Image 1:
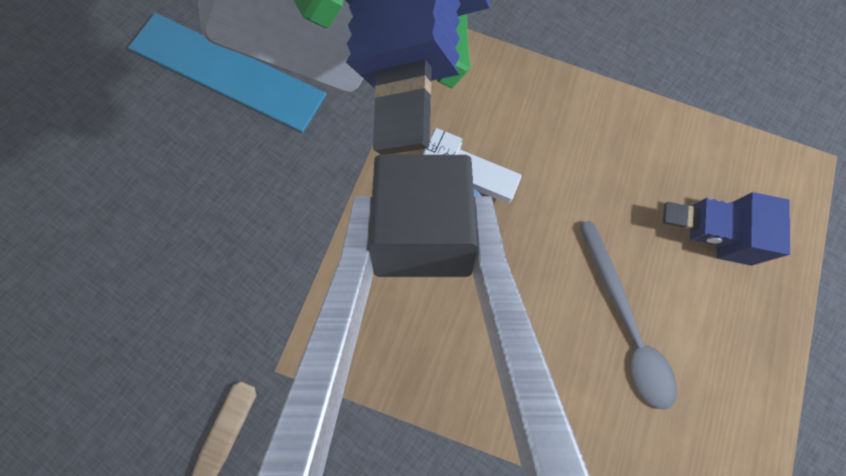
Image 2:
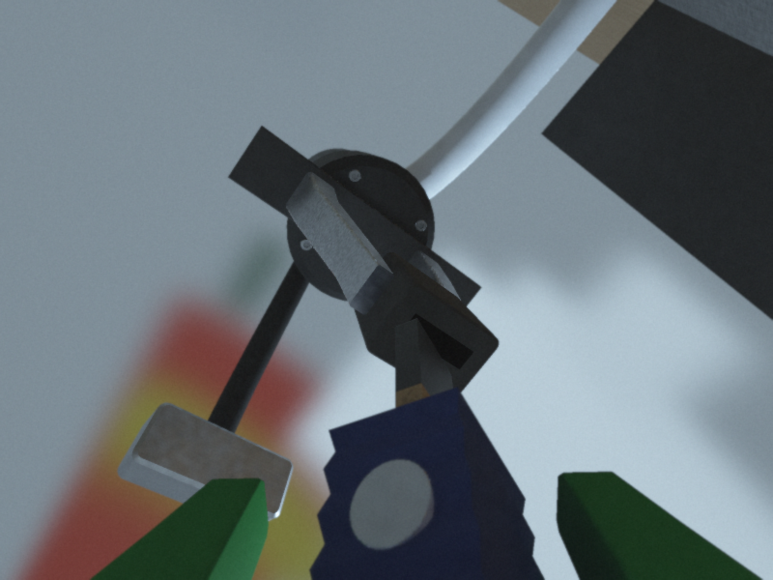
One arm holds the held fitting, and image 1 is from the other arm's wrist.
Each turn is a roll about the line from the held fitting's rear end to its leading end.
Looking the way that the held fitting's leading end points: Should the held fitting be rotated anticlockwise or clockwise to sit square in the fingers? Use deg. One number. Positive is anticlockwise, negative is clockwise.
-24
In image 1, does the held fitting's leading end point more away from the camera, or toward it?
toward
